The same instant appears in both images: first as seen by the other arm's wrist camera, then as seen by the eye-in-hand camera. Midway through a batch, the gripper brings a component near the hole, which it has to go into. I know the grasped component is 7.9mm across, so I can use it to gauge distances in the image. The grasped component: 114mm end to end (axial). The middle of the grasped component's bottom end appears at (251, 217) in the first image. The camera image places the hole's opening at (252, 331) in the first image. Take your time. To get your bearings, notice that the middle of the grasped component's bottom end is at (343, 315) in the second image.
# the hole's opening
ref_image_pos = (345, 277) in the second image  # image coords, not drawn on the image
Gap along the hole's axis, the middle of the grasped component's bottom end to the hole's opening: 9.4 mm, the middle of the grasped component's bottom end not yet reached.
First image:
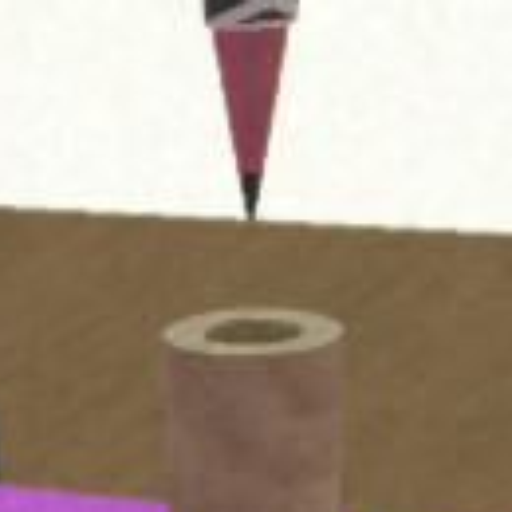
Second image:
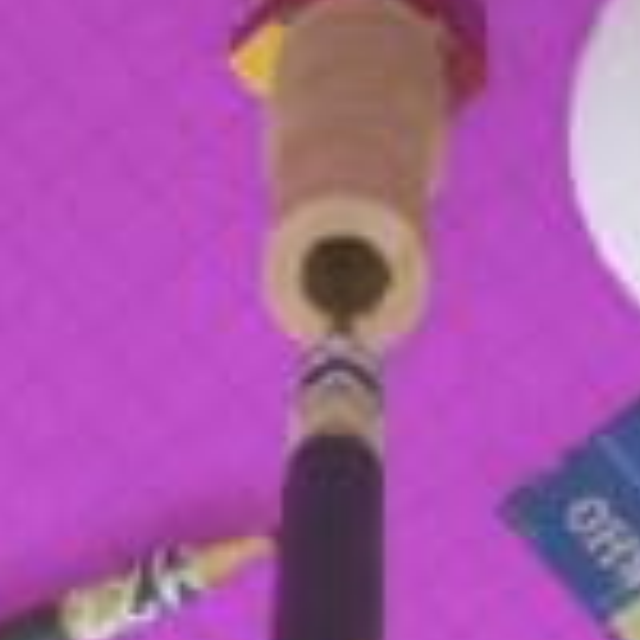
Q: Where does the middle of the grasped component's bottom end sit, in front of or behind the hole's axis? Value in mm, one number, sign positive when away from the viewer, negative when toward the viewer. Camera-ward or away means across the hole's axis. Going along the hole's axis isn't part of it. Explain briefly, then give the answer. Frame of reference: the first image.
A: The first image: leading end at (251, 217), hole at (252, 331)
The second image: leading end at (343, 315), hole at (345, 277)
Let g be the gap along the axis, d the offset away from the first image's camera, and s the offset to the right in the first image
s ≈ -0.2 mm
In the first image it looks 9.1 mm out along the axis: 0.97 g + 0.24 d = 9.1
In the second image it looks 3.4 mm out along the axis: 0.33 g + 0.86 d - 0.39 s = 3.4
Solving: g = 9.3 mm, d = 0.3 mm
So: 0.3

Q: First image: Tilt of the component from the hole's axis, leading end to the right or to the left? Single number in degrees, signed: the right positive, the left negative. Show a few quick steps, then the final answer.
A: Leading end at (251, 217)
10 mm back along its center line: (250, 89)
If it were straight, that would be at (251, 89)
The difference has a component of 0.7 px to the left
At about 12.06 px/mm, that's 0.7 / 12.06 = 0.1 mm
Its rear end leans asin(0.1 / 10) = 1° that way, so its leading end points to the right
So: 1

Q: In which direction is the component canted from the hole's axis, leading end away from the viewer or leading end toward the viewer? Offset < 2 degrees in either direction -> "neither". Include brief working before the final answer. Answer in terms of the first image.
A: Leading end at (251, 217)
10 mm back along its center line: (250, 89)
If it were straight, that would be at (251, 89)
The difference has a component of 0.0 px away from the viewer
At about 2.02 px/mm, that's 0.0 / 2.02 = 0.0 mm
Its rear end leans asin(0.0 / 10) = 0° that way
So: neither
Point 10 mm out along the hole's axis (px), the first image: (252, 210)
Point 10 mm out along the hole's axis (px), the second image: (342, 314)
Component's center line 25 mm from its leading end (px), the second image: (337, 422)
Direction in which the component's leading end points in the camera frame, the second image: [0.00, -0.47, 0.88]
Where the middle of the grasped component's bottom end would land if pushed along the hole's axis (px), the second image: (345, 280)
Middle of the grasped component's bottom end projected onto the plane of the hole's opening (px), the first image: (250, 330)

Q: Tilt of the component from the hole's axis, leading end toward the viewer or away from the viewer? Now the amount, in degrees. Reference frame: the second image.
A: 0 degrees
